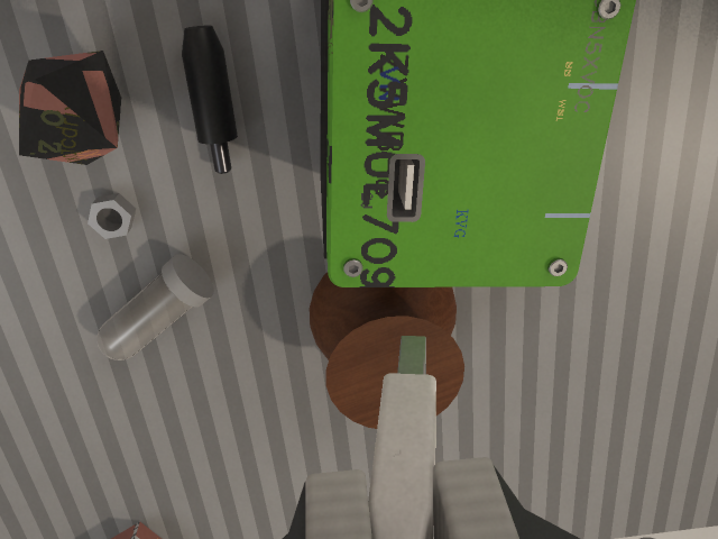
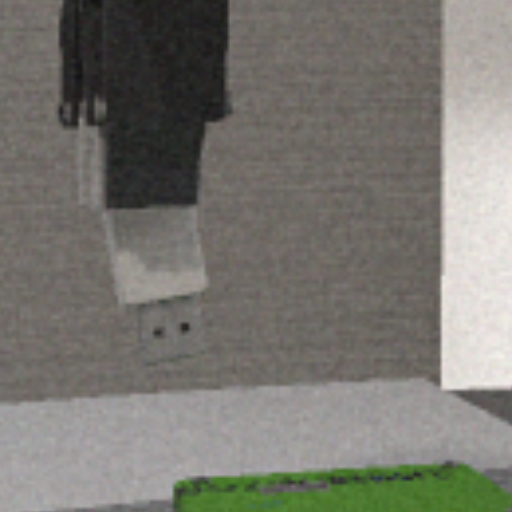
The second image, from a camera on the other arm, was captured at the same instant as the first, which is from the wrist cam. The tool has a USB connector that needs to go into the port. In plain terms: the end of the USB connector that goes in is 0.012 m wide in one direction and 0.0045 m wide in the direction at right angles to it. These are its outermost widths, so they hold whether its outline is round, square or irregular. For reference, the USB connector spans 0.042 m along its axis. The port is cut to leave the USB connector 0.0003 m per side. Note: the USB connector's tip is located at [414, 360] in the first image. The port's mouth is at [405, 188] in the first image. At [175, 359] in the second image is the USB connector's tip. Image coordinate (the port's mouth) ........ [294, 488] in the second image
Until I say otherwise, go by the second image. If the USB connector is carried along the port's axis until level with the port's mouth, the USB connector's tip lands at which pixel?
[180, 495]

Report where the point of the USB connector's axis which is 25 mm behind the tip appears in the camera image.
[152, 236]

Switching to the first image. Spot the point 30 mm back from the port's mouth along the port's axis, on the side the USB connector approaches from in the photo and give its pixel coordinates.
[430, 250]

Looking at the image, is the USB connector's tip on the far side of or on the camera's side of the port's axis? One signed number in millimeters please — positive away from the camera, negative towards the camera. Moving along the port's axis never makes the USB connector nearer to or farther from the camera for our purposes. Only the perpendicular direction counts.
+21.9

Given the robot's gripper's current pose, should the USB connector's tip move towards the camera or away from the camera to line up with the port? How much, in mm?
Towards, 21.9 mm

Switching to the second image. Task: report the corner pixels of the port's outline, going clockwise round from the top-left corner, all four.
[262, 487], [322, 483], [327, 488], [266, 492]

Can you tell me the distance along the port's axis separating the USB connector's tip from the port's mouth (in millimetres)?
27.6 mm

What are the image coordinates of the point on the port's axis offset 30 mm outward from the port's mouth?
[291, 342]

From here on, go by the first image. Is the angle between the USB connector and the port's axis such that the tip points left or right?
Right

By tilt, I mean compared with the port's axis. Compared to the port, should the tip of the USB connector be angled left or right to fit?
Left.

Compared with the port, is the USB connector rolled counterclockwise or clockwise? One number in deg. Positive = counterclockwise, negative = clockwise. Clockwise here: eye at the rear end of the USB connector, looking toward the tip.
+5.3

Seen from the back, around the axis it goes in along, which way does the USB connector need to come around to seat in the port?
Clockwise

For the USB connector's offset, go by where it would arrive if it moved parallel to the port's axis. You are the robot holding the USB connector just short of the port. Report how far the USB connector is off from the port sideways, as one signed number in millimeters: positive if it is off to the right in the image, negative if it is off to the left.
-8.4 mm

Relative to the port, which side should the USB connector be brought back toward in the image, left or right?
Right

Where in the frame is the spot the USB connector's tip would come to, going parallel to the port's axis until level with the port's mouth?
[395, 288]

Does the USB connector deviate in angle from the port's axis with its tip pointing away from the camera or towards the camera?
Towards

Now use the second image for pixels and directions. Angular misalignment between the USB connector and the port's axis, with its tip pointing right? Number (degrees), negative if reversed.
+9.4
